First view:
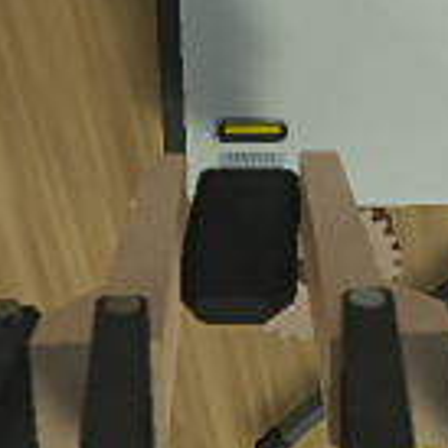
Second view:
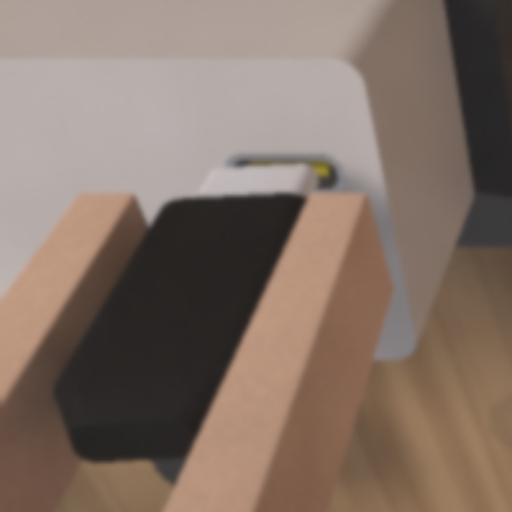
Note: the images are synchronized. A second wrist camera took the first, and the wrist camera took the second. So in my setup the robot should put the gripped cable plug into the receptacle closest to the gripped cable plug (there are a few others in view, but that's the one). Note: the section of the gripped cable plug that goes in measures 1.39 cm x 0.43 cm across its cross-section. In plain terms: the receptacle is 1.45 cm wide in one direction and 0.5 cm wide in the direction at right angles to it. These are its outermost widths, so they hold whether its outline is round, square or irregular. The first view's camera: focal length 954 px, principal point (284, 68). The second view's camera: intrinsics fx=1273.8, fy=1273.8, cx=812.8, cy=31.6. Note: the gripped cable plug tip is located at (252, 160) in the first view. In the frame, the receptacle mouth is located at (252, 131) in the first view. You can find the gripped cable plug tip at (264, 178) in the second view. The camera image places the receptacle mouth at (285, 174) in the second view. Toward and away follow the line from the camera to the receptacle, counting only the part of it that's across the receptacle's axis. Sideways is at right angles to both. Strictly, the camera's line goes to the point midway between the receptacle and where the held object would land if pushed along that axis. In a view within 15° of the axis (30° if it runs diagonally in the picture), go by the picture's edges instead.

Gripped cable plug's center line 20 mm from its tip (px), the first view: (245, 216)
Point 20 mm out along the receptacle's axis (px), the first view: (253, 182)
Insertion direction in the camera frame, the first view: [-0.05, -0.42, 0.91]
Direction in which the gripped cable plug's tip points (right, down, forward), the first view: [0.04, -0.42, 0.91]
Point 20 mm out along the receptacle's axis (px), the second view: (228, 267)
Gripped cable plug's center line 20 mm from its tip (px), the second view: (216, 274)
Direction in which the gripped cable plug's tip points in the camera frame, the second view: [-0.09, -0.48, 0.87]
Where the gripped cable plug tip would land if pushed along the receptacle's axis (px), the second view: (280, 153)
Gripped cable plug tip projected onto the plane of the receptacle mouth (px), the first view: (252, 146)
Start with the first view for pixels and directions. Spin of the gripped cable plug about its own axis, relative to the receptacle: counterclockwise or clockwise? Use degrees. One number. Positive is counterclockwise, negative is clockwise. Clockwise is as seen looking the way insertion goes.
0
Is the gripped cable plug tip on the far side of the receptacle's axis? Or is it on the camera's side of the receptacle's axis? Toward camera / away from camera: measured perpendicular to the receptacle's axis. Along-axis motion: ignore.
Far side
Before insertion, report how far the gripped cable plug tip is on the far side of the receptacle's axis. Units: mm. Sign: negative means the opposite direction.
3.5
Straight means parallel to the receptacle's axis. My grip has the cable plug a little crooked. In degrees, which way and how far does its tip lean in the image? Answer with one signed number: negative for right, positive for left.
-5°
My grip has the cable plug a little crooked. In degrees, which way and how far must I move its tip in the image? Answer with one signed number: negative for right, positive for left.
5°
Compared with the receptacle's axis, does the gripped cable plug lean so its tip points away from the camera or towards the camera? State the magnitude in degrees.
0°
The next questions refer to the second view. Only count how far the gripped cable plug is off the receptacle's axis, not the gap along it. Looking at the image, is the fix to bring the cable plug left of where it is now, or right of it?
The fix is to bring it right.
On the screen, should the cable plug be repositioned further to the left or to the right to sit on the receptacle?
It should be repositioned further to the right.
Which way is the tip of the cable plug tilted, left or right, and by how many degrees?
Left, 4 degrees
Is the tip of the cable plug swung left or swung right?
It's swung left.
